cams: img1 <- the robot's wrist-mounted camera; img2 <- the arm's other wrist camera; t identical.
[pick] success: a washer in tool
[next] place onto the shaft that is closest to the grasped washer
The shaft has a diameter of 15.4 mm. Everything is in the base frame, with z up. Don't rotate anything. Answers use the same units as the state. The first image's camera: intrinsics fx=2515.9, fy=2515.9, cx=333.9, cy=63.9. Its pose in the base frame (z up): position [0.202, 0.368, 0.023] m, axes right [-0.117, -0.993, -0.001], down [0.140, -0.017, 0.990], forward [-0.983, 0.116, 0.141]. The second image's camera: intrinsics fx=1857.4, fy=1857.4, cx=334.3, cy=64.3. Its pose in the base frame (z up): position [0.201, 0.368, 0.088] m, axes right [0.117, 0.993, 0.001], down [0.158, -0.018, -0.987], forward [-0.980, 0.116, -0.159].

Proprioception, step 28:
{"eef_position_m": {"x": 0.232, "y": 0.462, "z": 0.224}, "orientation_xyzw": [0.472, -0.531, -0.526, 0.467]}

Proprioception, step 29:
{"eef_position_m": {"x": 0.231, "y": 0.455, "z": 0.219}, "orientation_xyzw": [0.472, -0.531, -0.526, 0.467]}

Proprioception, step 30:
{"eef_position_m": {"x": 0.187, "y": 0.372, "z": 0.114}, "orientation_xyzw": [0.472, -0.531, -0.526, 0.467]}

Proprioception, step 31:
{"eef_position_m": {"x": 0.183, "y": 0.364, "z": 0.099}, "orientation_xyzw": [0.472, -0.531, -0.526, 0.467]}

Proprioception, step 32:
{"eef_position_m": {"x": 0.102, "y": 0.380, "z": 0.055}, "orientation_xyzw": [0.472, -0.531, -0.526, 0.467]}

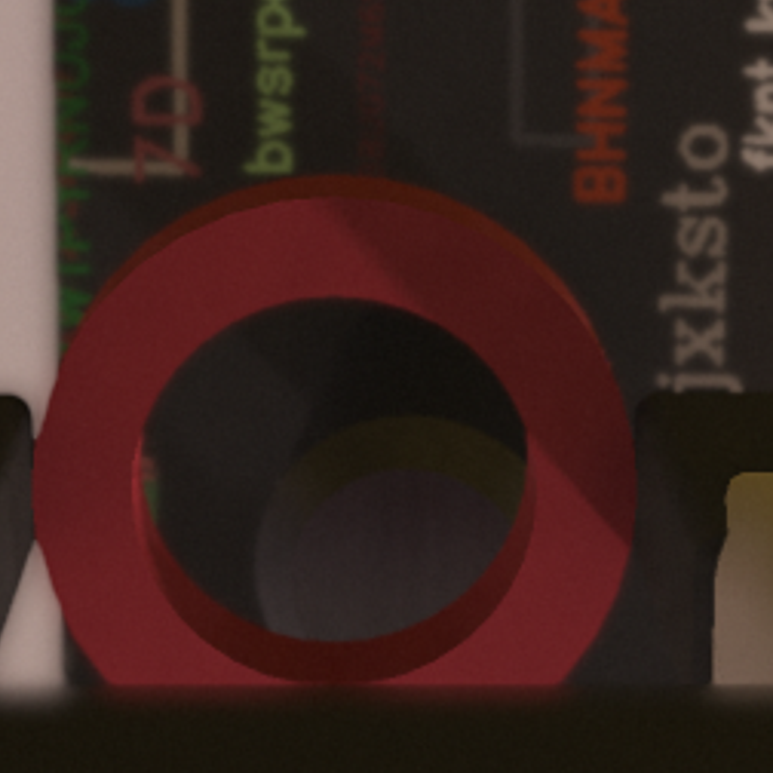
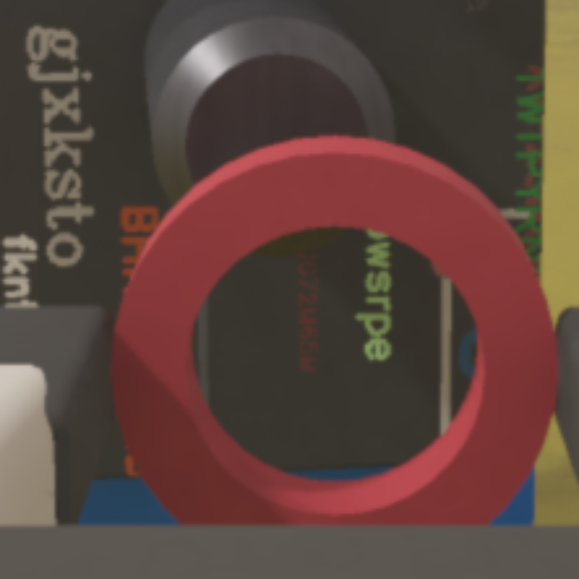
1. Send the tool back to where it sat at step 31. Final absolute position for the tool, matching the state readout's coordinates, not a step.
{"x": 0.183, "y": 0.364, "z": 0.099}
